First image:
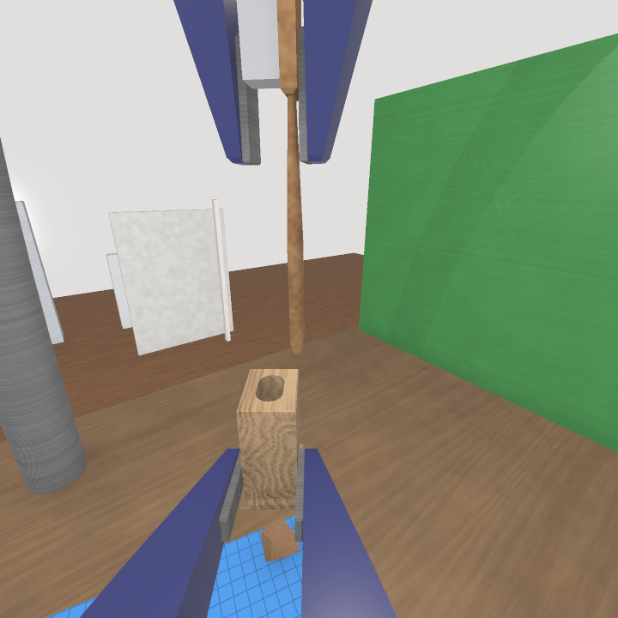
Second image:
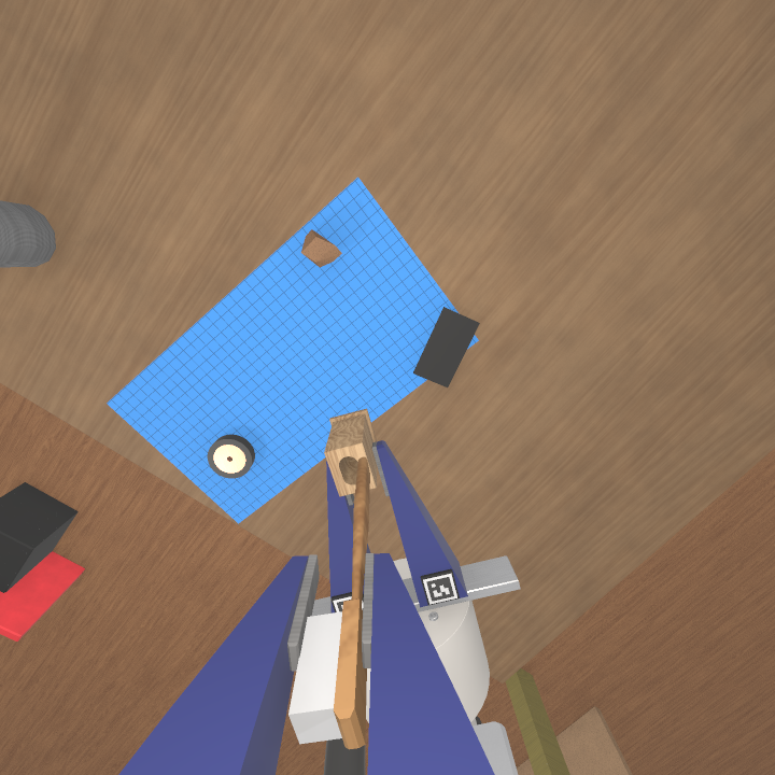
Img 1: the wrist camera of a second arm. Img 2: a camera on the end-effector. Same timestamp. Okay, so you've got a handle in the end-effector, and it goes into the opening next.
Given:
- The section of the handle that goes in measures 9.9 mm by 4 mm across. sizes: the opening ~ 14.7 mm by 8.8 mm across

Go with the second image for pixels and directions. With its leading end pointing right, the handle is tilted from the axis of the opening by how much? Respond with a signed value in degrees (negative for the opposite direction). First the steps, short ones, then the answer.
Leading end at (364, 462)
50 mm back along its center line: (359, 548)
If it were straight, that would be at (358, 542)
The difference has a component of 1.6 px right
At about 3.32 px/mm, that's 1.6 / 3.32 = 0.5 mm
Its rear end leans asin(0.5 / 50) = 1° that way, so its leading end points left
Answer: -1

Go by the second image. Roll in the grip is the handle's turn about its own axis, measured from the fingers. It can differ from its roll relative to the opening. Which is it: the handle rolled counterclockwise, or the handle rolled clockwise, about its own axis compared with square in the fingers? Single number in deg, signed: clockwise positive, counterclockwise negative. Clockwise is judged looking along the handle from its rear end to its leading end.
-8

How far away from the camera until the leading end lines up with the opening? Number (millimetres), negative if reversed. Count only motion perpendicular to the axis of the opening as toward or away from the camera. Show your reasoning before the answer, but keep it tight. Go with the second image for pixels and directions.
The second image: leading end at (364, 462), opening at (350, 470)
The first image: leading end at (297, 349), opening at (270, 387)
Let g be the gap along the axis, d the offset away from the second image's camera, and s the offset to the right in the second image
s ≈ 5.6 mm
In the second image it looks -3.9 mm out along the axis: 0.49 g + 0.87 d - 0.03 s = -3.9
In the first image it looks 11.8 mm out along the axis: 0.82 g - 0.49 d - 0.28 s = 11.8
Solving: g = 10.3 mm, d = -10.1 mm
Answer: 10.1

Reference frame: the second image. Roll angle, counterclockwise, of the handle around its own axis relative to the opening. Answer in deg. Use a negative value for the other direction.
-5

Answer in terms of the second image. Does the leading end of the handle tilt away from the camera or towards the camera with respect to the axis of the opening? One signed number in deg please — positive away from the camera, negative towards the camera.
-2

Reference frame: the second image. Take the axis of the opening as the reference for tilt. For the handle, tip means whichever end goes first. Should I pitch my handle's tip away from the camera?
Yes.

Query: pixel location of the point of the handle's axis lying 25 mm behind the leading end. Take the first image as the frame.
(296, 279)

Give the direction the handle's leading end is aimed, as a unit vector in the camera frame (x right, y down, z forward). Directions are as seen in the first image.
[0.01, 0.92, 0.40]

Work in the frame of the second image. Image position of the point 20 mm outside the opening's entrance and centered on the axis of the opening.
(347, 495)

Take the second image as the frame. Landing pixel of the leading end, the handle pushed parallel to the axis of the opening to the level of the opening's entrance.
(365, 451)

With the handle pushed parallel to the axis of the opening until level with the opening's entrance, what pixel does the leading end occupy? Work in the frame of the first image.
(298, 375)

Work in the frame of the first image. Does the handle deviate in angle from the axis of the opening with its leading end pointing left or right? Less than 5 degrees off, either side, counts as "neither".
neither

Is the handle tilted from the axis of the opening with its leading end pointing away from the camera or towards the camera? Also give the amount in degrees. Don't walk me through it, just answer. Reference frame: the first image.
2 degrees away

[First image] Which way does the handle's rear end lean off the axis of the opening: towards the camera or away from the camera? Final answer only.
Towards
